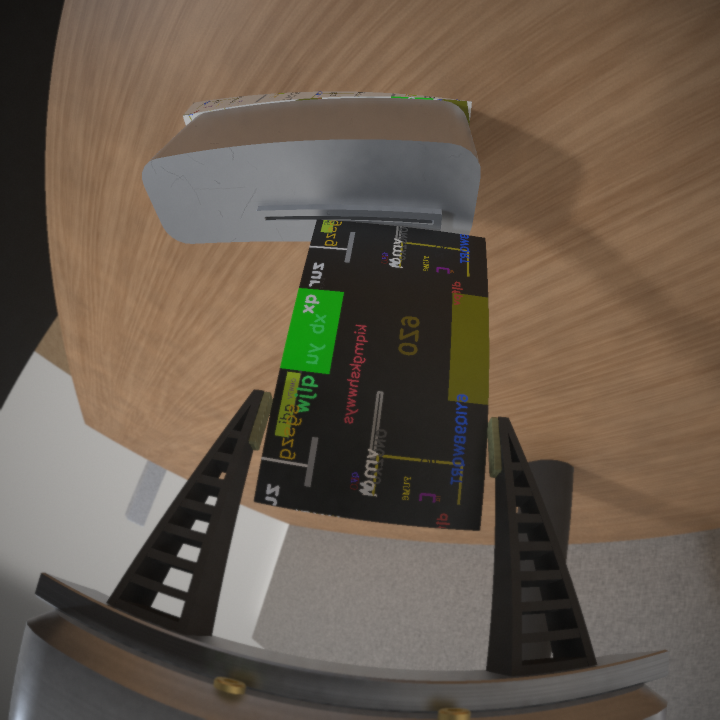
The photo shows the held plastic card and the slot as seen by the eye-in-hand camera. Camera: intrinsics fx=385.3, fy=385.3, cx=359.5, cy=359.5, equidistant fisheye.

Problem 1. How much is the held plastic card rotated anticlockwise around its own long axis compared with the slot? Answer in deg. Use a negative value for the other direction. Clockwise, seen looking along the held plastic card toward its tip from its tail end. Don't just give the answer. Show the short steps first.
Across its tip, its midline runs from (321, 220) to (480, 237)
Matched to the slot, that would run from (321, 223) to (481, 234)
So it's rolled about 3° clockwise
Answer: -3
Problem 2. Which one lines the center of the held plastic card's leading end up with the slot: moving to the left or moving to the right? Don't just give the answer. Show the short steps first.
Tip at (401, 227), slot at (346, 218)
Gap along the axis ≈ 0.6 mm
Pushed straight in, it lands at (401, 225)
Its miss has a component of 55.8 px to the right
Scale that way ≈ 3.17 px/mm
Offset = 55.8 / 3.17 = 17.6 mm
Answer: Left
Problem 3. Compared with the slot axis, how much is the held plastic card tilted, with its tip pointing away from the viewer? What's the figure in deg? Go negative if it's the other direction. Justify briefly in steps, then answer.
If it were straight, the held plastic card would be seen about 37° from end-on
It's seen about 48° from end-on
Its tail end leans 48 - 37 = 11° away from the viewer, so its tip points toward the viewer
Answer: -11
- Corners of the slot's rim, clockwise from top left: (267, 217), (429, 220), (429, 223), (268, 220)
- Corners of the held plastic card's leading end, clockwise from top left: (321, 219), (481, 236), (480, 238), (321, 221)
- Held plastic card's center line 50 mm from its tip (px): (384, 376)
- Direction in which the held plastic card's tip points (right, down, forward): [0.13, -0.92, 0.38]
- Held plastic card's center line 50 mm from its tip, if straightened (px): (390, 359)
